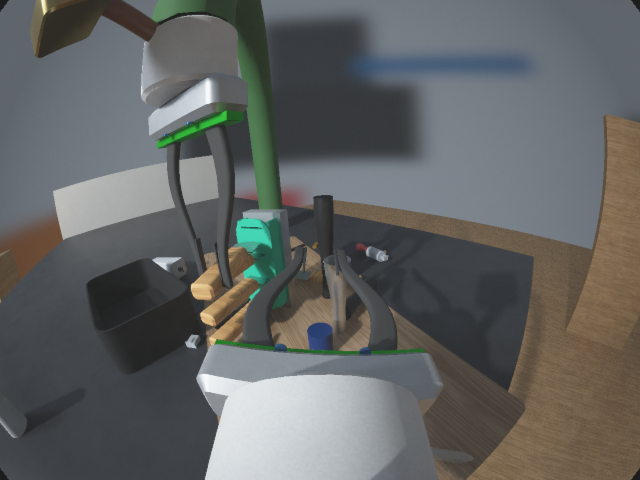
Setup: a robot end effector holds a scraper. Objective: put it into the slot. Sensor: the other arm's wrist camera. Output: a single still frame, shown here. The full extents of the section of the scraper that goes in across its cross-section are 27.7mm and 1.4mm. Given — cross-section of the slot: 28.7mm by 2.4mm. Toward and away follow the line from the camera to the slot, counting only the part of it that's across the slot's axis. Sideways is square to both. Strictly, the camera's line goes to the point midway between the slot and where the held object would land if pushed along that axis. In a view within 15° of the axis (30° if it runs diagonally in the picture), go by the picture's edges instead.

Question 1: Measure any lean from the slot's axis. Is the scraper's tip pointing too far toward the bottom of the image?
No
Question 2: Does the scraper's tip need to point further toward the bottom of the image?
Yes
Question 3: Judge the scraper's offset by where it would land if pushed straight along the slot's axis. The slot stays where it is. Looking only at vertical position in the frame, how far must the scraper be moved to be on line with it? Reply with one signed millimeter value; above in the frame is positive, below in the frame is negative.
+13 mm
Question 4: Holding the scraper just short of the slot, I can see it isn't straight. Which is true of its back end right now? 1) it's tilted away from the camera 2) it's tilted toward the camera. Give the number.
2
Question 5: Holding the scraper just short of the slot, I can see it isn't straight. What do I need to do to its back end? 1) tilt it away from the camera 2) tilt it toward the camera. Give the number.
1
